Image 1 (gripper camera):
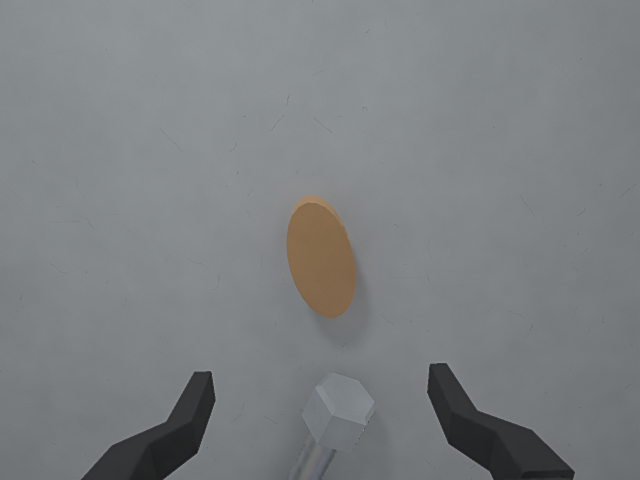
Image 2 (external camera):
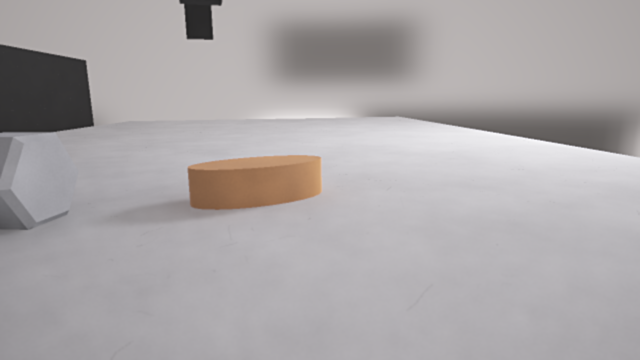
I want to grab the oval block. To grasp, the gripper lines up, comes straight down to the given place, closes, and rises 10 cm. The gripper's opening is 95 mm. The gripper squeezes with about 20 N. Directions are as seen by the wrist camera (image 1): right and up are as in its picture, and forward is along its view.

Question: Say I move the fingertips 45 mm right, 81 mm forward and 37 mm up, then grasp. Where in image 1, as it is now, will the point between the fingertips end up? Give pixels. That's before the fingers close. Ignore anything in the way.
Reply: (388, 278)

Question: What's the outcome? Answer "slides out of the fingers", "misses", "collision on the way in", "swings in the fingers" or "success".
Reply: collision on the way in

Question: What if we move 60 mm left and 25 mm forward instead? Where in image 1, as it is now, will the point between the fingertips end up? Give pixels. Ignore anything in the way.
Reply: (204, 363)

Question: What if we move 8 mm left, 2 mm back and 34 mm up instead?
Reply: (302, 307)

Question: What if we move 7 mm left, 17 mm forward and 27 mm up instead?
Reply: (306, 313)
